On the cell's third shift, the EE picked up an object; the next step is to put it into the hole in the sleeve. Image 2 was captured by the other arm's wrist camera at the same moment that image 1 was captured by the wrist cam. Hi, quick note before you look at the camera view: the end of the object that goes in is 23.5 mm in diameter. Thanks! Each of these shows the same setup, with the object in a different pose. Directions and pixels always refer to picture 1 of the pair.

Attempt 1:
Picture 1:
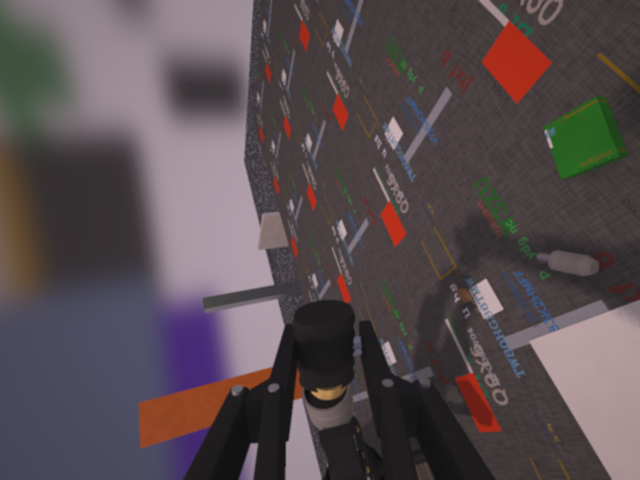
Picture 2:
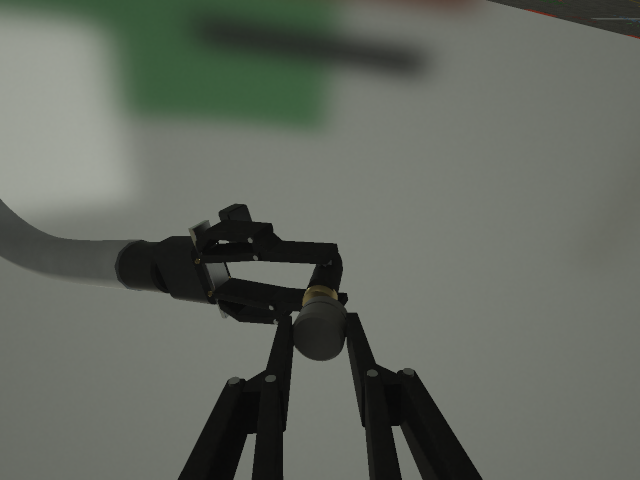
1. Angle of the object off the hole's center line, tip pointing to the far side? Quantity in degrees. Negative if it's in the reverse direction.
2

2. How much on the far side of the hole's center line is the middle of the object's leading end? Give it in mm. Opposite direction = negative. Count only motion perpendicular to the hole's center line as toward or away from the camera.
-6.7

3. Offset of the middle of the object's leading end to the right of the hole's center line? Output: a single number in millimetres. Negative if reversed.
2.0
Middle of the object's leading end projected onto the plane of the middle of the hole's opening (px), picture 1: (331, 395)

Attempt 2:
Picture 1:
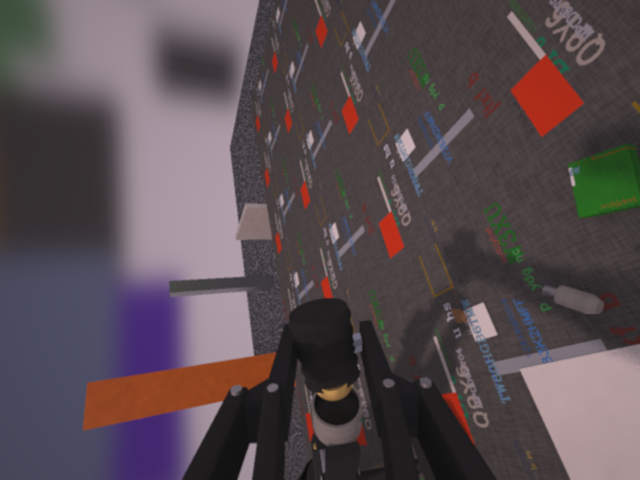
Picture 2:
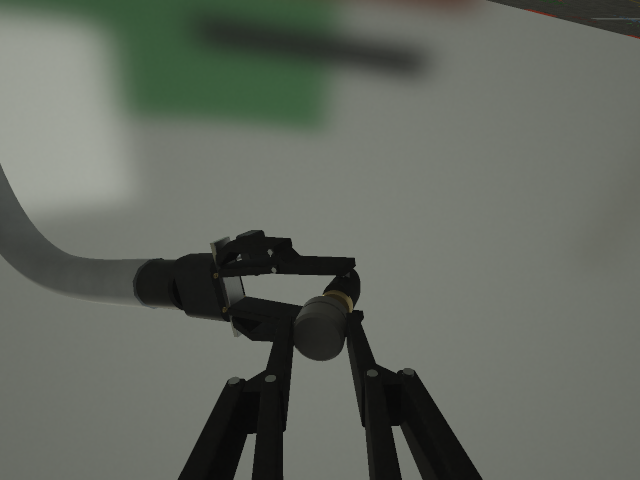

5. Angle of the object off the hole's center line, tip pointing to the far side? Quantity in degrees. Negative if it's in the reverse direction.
-2

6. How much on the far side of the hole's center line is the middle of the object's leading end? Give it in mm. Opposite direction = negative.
3.0

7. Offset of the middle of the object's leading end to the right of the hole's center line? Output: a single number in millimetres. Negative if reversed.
-1.3
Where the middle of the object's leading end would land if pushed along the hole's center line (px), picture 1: (334, 398)

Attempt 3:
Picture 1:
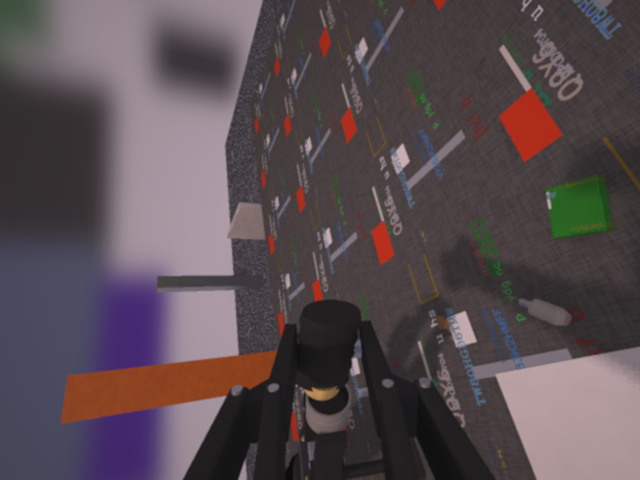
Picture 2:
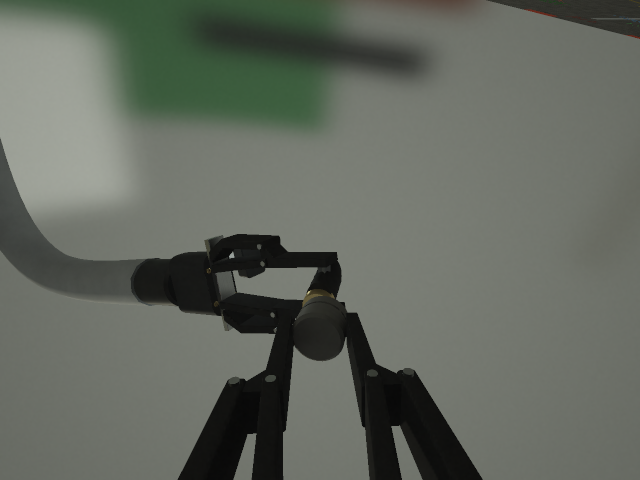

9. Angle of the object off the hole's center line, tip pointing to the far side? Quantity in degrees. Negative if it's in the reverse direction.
-1

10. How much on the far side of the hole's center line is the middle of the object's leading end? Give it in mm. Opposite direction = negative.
-12.7

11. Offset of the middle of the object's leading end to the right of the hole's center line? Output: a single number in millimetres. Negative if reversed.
-5.3
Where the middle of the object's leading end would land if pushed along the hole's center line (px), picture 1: (320, 412)

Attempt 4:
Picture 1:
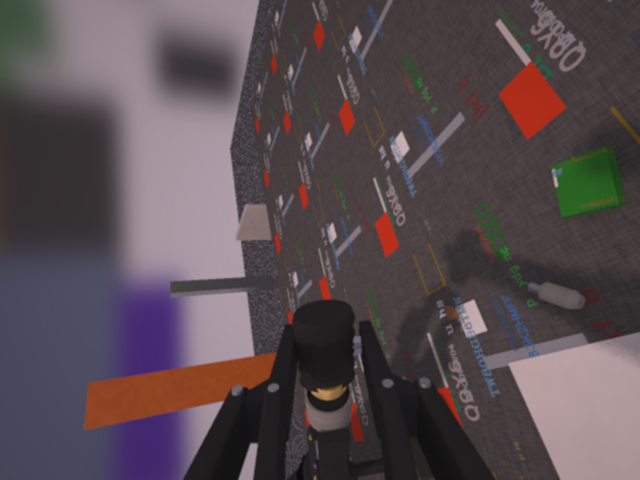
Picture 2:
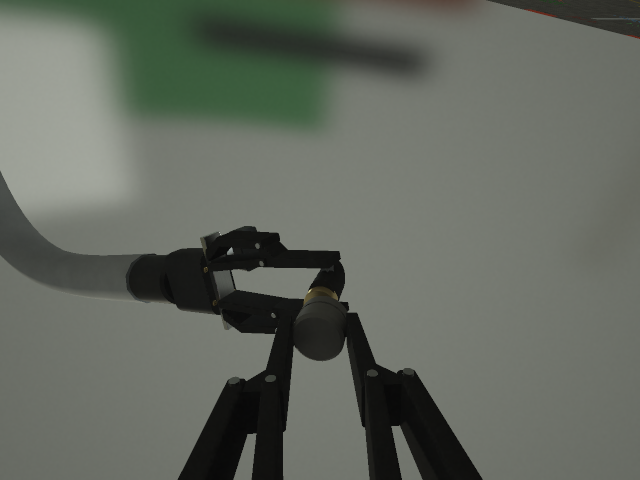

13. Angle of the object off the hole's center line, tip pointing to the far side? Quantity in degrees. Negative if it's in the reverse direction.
0

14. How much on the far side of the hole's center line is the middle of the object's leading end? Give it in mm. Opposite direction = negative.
-7.6

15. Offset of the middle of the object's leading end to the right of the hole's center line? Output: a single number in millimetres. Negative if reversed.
0.1
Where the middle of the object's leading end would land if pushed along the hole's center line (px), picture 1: (328, 401)

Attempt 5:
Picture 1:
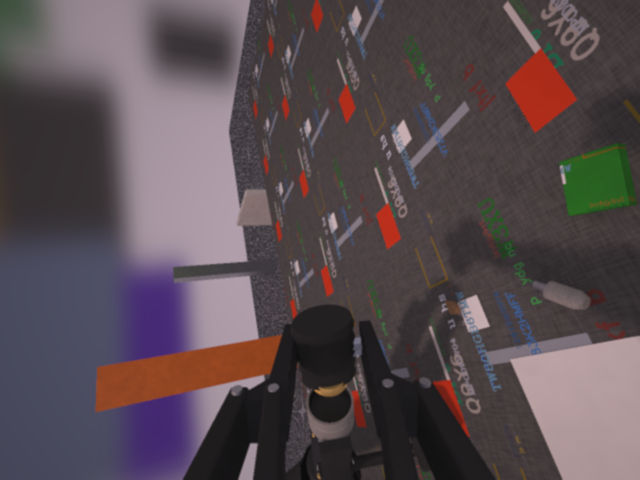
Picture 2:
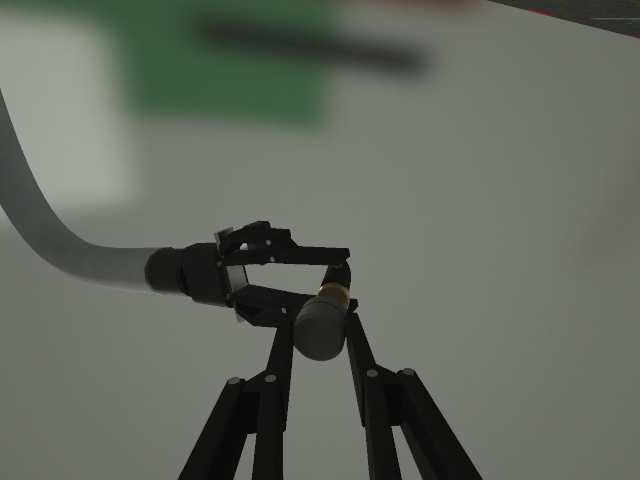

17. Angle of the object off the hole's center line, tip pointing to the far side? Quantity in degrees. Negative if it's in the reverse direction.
4

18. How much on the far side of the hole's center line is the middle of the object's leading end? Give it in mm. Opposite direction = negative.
1.2

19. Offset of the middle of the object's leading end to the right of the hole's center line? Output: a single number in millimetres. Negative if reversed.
0.9
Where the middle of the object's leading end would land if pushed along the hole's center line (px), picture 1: (331, 398)
